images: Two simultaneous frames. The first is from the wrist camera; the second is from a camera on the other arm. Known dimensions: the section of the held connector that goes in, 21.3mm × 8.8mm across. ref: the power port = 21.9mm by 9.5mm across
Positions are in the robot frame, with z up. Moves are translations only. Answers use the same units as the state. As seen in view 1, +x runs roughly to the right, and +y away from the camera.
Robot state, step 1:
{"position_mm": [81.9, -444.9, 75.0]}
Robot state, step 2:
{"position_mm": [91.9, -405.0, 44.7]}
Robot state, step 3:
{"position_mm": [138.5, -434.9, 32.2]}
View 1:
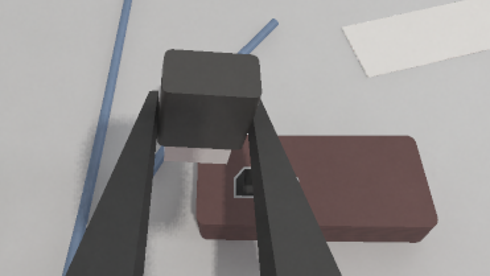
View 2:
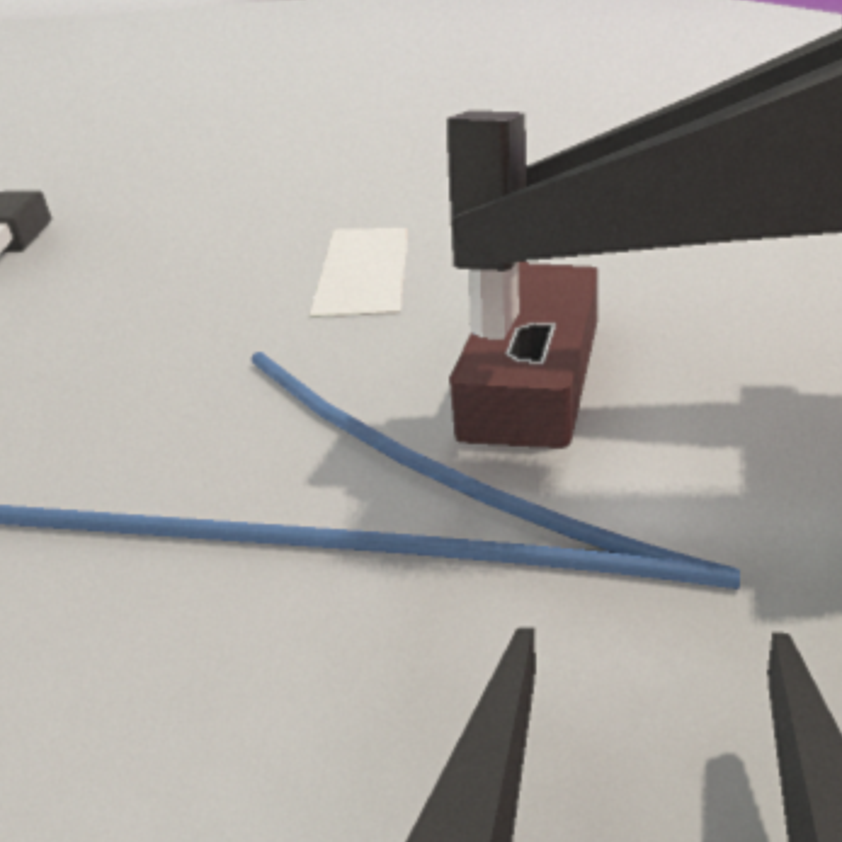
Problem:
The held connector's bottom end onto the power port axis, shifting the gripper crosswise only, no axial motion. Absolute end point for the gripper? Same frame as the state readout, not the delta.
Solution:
[162.8, -440.2, 32.2]
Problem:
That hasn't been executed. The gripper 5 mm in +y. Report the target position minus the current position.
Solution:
[0.0, 5.0, 0.0]
